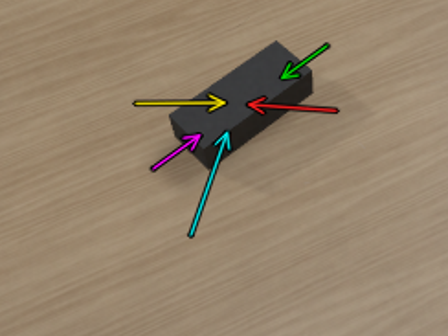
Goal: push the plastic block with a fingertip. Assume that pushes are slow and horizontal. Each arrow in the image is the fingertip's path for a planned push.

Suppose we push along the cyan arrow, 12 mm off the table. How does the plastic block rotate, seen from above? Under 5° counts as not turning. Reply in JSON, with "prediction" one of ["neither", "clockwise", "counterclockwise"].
{"prediction": "clockwise"}
